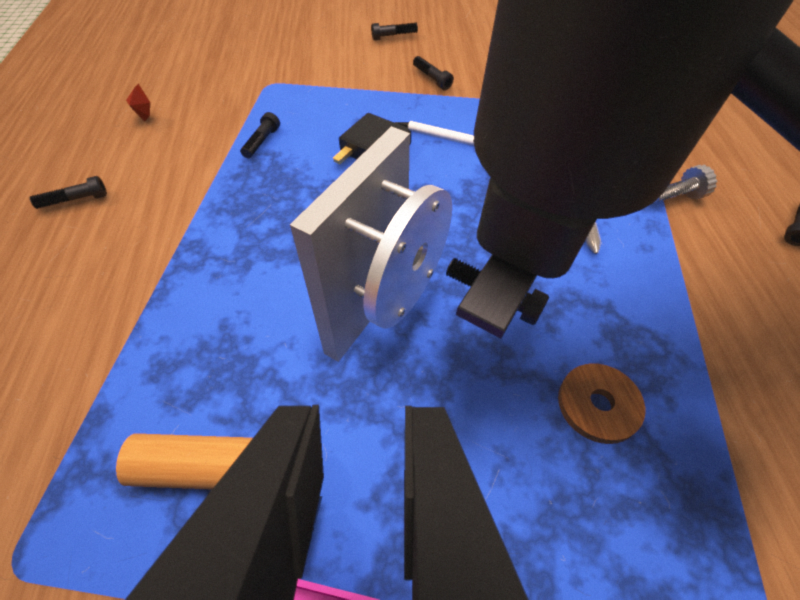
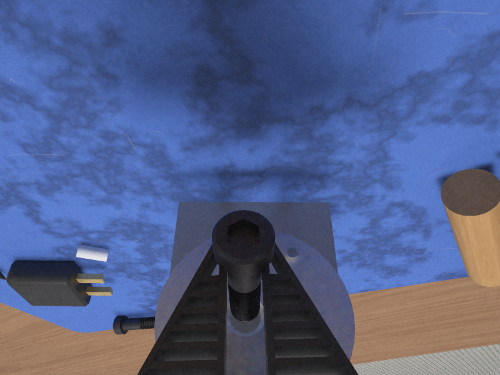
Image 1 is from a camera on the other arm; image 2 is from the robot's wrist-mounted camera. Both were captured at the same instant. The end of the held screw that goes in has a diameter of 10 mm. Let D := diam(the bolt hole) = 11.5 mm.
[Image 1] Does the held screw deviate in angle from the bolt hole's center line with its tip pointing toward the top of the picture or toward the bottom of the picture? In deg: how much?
1.2° up

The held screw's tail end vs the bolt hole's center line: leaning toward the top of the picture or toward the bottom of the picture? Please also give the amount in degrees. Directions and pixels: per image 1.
1.2° down

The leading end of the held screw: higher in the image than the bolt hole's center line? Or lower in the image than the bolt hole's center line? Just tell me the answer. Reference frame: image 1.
Higher

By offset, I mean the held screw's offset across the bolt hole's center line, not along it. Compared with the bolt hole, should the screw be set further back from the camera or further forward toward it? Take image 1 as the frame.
Further back

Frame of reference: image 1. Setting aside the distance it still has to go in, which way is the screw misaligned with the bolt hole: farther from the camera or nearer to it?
Nearer

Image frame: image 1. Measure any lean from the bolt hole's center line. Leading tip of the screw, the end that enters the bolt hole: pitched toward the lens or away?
Toward the lens

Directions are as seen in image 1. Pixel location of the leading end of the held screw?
[450, 266]

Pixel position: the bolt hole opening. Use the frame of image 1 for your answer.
[420, 256]

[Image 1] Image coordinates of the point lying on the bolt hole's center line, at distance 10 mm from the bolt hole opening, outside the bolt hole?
[437, 264]

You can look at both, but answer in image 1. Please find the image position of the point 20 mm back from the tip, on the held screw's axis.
[488, 284]

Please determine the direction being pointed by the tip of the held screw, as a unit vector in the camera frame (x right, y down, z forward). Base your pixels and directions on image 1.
[-0.85, -0.45, 0.28]

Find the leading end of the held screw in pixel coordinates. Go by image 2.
[245, 308]

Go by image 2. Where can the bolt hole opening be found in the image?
[245, 315]

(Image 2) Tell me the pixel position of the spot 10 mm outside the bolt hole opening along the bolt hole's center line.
[244, 306]

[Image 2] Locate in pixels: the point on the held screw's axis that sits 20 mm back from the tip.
[244, 282]

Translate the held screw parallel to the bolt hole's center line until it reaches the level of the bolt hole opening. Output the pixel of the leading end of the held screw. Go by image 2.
[245, 324]

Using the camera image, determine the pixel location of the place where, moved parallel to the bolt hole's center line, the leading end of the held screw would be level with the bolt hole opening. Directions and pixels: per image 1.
[420, 252]

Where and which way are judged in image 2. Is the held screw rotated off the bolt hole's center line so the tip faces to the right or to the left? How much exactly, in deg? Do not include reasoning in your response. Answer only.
0.0°

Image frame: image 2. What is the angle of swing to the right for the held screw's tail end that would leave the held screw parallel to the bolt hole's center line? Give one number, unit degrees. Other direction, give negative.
0.0
